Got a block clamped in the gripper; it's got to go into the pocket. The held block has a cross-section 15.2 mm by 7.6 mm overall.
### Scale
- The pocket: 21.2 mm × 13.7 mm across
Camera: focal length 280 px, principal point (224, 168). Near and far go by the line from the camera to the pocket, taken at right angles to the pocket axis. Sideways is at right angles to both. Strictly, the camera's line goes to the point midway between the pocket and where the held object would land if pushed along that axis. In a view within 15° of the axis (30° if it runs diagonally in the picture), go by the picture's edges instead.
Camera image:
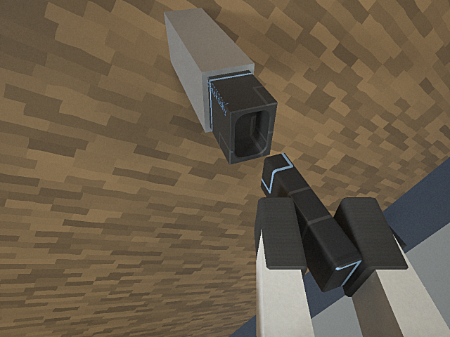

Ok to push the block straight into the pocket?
Yes. It's lined up and straight, so push it straight in.
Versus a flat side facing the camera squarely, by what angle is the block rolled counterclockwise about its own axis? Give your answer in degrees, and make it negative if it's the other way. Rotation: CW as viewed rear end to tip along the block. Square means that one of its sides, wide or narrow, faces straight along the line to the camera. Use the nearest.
-29
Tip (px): (272, 170)
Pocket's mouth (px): (252, 136)
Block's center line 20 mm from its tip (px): (302, 216)
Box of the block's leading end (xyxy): [259, 151, 285, 187]
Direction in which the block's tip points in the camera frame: [-0.33, -0.67, 0.66]
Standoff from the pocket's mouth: 19 mm
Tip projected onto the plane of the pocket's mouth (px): (249, 136)
